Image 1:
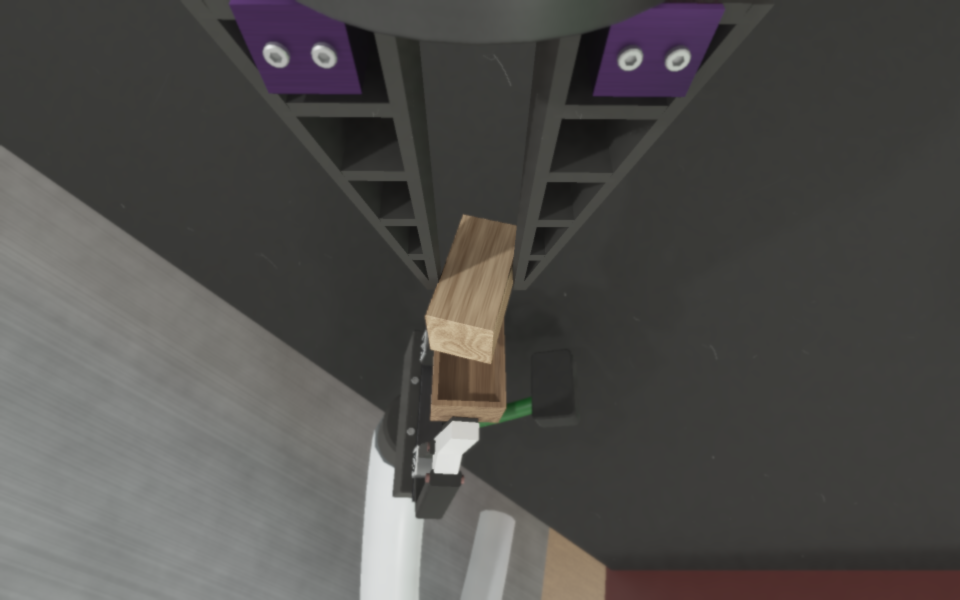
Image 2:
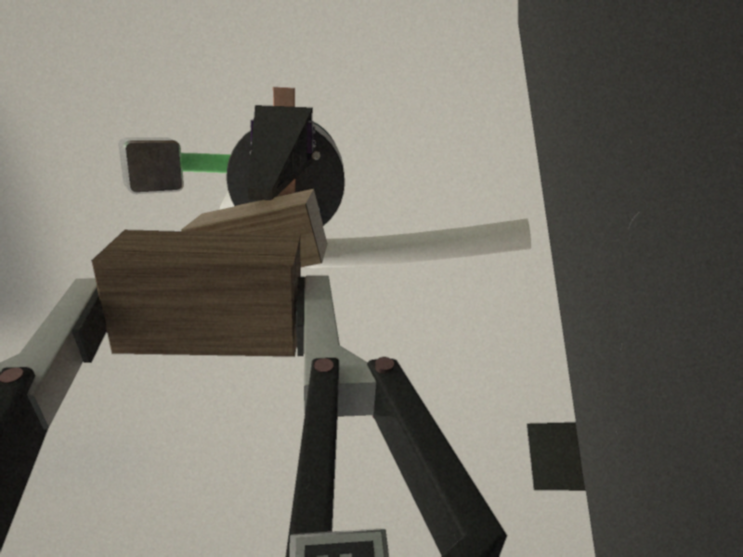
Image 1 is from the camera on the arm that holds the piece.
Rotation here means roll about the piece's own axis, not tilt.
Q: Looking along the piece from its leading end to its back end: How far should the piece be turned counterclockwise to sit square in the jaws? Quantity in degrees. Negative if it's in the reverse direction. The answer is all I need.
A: -15
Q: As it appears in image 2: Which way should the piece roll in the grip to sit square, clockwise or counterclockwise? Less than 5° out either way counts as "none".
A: Clockwise
